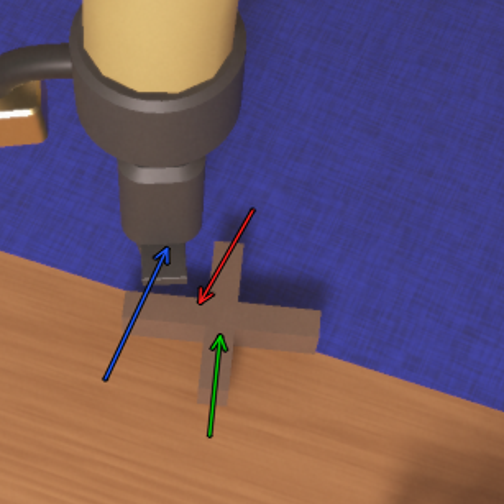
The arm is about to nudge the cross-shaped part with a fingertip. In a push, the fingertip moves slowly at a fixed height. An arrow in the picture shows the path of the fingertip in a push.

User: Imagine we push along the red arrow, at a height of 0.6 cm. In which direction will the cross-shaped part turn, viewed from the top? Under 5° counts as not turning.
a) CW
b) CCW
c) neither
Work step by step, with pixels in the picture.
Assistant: The push goes from (252, 210) to (200, 302).
In the picture, it goes mostly down.
The center of mass is at (220, 322).
The push's line passes left of the center of mass.
Pushing down, left of the center of mass, turns it counterclockwise.
Answer: b
